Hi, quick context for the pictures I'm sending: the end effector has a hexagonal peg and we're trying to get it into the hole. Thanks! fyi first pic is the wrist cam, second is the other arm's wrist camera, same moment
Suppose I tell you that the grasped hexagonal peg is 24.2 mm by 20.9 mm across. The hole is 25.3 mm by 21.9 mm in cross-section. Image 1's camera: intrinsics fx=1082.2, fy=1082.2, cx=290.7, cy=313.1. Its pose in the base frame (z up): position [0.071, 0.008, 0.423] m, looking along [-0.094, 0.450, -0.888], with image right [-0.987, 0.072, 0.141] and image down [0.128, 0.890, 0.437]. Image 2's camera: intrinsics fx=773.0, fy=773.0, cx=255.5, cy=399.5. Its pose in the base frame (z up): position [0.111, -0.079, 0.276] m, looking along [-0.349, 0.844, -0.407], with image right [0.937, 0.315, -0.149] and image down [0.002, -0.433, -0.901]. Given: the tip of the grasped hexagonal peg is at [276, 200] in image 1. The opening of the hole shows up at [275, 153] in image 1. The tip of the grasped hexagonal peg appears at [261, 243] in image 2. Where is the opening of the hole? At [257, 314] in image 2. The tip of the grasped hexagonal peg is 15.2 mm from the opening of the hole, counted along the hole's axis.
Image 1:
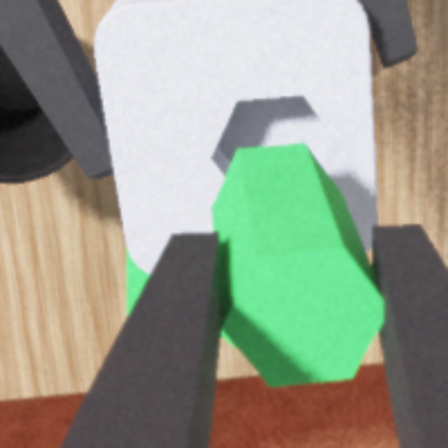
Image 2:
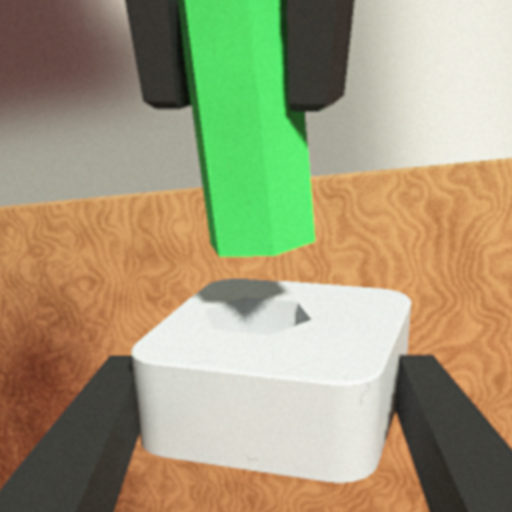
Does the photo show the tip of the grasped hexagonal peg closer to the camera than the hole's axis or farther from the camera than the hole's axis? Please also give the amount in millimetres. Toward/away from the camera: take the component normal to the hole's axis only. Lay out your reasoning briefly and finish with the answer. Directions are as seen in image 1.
Image 1: leading end at [276, 200], hole at [275, 153]
Image 2: leading end at [261, 243], hole at [257, 314]
Let g be the gap along the axis, d the offset away from image 1's camera, and s the offset to the right in image 1
s ≈ 0.3 mm
In image 1 it looks 8.6 mm out along the axis: 0.32 g + 0.95 d = 8.6
In image 2 it looks 15.6 mm out along the axis: 0.94 g + 0.31 d + 0.14 s = 15.6
Solving: g = 15.3 mm, d = 3.9 mm
Answer: Farther, 3.9 mm
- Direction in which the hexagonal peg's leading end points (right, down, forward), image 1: [-0.10, -0.44, 0.89]
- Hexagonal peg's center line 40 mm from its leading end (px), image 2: [239, 42]
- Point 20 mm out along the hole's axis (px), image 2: [255, 225]
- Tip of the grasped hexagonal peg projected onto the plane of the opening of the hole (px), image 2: [262, 309]
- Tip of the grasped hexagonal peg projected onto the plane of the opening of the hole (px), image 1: [276, 172]

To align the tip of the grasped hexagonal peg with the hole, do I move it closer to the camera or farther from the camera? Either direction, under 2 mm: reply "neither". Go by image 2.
Closer

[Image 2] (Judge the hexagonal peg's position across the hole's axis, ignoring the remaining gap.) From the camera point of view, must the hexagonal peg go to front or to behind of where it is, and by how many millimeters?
To front, 3.8 mm
